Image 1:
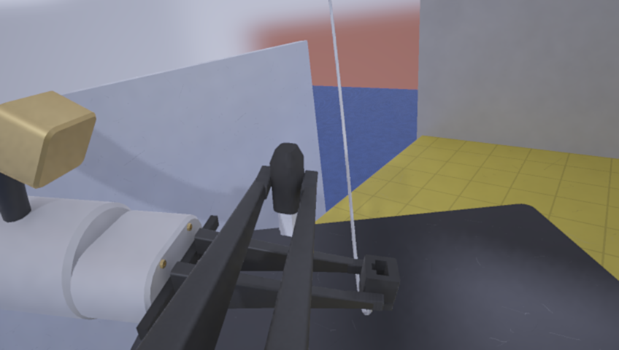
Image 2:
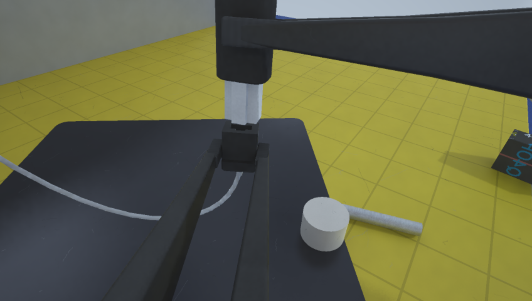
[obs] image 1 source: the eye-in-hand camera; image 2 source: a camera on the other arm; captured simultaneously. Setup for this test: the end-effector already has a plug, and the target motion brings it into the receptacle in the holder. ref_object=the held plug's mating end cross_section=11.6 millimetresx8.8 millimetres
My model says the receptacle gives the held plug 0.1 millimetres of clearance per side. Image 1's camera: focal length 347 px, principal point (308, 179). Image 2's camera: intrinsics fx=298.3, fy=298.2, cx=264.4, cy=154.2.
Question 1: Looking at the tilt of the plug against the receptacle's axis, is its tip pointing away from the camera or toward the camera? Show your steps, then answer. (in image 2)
If it were straight, the plug would be seen about 72° from end-on
It's seen about 66° from end-on
Its back end leans 72 - 66 = 6° toward the camera, so its tip points away from the camera
Answer: Away
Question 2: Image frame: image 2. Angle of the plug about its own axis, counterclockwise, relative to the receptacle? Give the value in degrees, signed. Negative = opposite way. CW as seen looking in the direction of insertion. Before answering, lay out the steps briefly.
Across its tip, its midline runs from (228, 115) to (258, 120)
Matched to the receptacle, that would run from (227, 117) to (259, 119)
So it's rolled about 13° clockwise
Answer: -13
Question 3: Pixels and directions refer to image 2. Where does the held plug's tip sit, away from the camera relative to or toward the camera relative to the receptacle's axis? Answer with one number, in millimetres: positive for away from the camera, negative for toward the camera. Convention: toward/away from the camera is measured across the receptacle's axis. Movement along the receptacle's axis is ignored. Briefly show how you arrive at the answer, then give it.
Image 2: tip at (243, 118), receptacle at (241, 126)
Image 1: tip at (290, 229), receptacle at (381, 267)
Let g be the gap along the axis, d the offset away from image 2's camera, and s the offset to the right in image 2
s ≈ 0.7 mm
In image 2 it looks 3.1 mm out along the axis: 0.94 g + 0.34 d = 3.1
In image 1 it looks -49.4 mm across the axis (right is positive): 0.95 d + 0.32 s = -49.4
Solving: g = 22.2 mm, d = -52.2 mm
Answer: -52.2
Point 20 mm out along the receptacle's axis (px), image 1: (388, 239)
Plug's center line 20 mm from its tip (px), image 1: (289, 196)
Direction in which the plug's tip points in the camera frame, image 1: [0.02, 0.88, 0.48]
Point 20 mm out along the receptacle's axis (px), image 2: (242, 90)
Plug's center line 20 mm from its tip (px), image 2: (244, 62)
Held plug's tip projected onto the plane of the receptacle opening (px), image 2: (241, 172)
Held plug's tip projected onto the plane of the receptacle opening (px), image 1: (288, 261)
